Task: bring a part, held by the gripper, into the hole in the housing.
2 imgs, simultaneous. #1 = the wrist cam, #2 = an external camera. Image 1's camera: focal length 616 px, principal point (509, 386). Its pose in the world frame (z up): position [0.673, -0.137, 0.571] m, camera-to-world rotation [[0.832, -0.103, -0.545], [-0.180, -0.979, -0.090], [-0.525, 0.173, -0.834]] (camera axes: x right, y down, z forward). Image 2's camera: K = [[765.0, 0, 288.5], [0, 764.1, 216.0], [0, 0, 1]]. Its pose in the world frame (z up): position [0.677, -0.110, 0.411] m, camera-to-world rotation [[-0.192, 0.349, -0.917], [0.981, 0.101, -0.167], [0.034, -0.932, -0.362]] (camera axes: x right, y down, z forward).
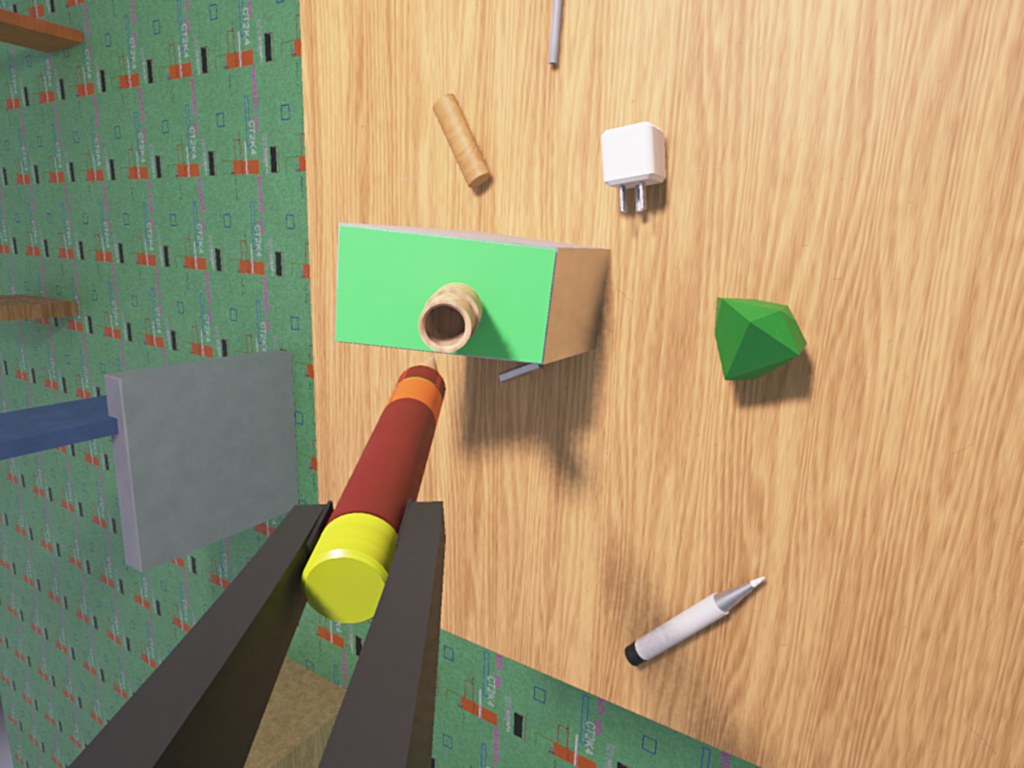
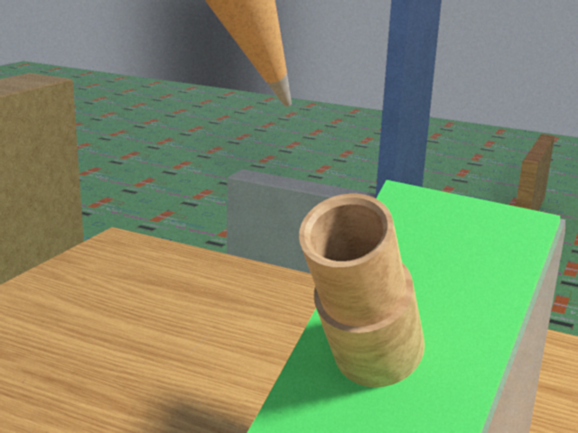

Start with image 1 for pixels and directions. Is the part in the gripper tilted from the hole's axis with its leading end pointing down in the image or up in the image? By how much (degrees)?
up, 5°
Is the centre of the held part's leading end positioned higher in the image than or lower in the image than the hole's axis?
lower
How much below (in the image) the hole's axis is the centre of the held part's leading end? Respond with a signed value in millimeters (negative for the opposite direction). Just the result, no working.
+5.8
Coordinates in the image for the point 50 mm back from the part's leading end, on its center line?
(415, 403)
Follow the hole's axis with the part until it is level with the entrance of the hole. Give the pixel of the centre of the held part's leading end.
(444, 338)
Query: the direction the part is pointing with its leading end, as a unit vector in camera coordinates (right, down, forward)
[0.00, -0.35, 0.94]
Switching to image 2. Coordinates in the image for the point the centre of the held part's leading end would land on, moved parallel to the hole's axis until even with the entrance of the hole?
(325, 225)
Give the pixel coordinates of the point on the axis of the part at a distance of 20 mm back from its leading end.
(257, 33)
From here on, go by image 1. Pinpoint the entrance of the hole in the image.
(444, 326)
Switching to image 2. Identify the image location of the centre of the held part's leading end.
(287, 104)
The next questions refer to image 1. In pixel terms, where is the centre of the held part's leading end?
(432, 358)
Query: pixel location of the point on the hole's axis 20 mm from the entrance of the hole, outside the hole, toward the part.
(439, 334)
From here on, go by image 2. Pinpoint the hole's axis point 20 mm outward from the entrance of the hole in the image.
(331, 177)
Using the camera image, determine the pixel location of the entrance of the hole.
(345, 228)
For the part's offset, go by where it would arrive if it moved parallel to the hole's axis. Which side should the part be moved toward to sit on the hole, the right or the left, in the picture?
right
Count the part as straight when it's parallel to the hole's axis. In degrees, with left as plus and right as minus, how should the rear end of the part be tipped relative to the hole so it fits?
-5°
